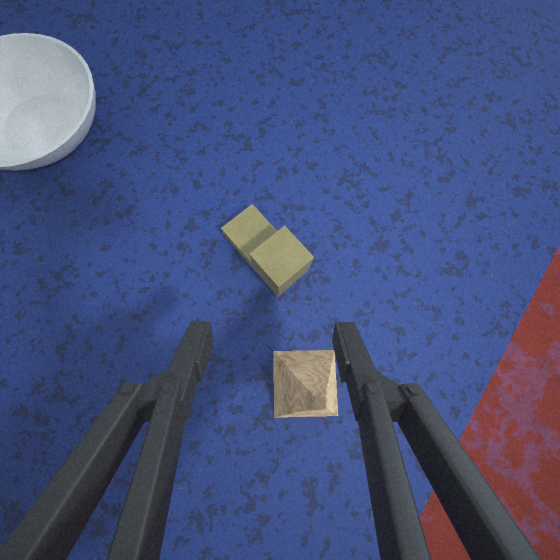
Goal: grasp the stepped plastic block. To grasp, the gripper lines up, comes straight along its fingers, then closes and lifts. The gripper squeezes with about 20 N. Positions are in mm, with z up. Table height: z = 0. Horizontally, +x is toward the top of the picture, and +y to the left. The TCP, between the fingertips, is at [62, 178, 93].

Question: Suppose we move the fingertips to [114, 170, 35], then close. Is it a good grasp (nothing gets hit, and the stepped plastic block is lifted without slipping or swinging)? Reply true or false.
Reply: true

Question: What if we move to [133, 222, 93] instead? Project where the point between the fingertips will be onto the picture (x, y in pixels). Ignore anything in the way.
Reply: [192, 201]

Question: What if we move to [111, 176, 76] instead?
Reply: [276, 250]
